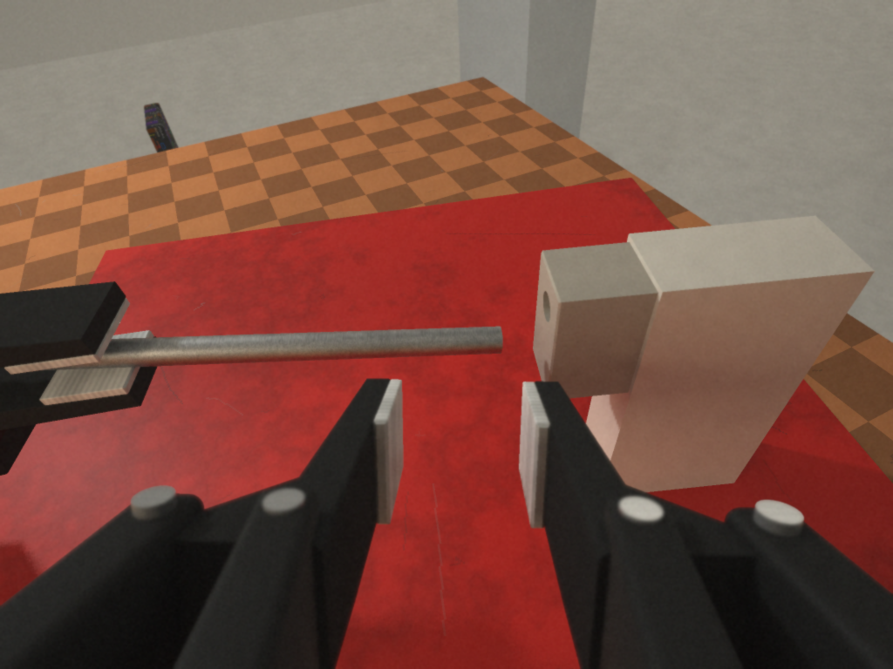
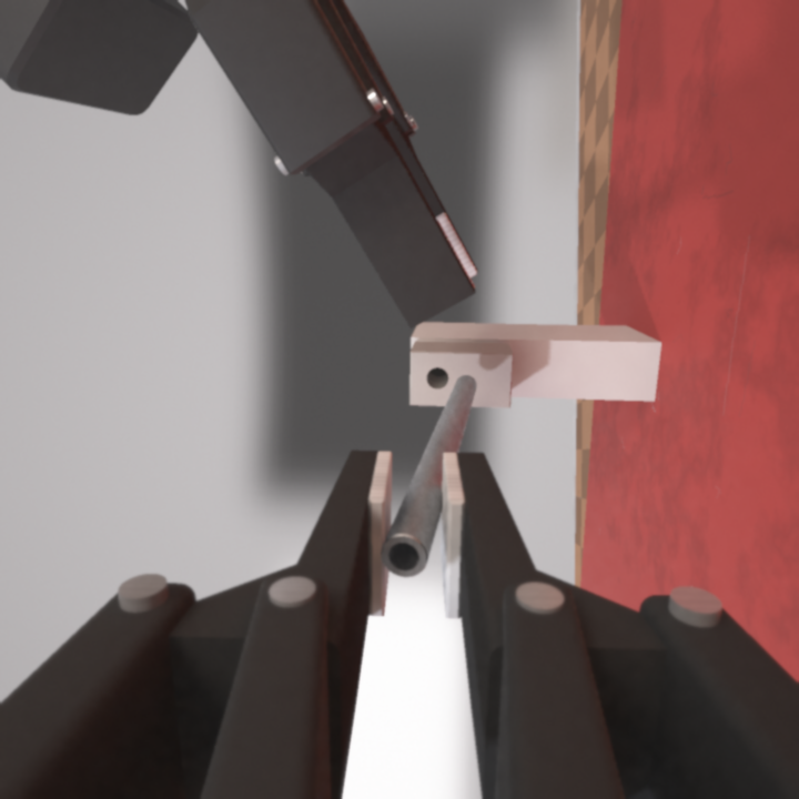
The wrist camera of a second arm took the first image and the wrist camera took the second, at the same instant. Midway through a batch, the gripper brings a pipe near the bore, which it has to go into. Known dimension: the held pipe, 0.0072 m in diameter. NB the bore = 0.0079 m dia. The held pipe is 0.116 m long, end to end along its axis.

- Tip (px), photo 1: (500, 339)
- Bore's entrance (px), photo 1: (546, 306)
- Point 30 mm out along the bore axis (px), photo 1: (427, 318)
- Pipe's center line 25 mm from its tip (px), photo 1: (405, 343)
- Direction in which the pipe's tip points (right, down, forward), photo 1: [1.00, -0.03, 0.09]
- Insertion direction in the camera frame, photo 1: [0.99, -0.10, 0.02]
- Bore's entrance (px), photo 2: (437, 378)
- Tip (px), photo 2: (466, 385)
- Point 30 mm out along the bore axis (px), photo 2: (434, 399)
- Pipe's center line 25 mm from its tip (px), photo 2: (459, 404)
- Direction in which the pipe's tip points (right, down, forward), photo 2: [0.19, -0.24, 0.95]
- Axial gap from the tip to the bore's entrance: 1.2 cm
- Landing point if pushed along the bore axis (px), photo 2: (465, 378)
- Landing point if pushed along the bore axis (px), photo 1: (544, 335)

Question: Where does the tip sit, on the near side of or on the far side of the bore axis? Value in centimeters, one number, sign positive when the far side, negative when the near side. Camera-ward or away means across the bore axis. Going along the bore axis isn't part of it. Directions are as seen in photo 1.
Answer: 0.7

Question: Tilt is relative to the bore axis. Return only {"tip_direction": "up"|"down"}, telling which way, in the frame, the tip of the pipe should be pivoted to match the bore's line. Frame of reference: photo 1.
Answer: {"tip_direction": "up"}

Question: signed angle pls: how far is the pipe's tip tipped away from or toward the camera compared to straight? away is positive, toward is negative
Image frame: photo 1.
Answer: +4°

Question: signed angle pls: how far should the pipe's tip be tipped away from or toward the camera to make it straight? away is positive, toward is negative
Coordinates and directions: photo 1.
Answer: -4°

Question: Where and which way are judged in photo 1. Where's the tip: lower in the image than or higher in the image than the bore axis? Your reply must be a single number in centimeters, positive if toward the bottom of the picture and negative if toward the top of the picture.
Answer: 0.7

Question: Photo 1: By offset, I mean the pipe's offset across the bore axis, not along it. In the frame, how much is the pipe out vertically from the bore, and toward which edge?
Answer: 7 mm, toward the bottom edge
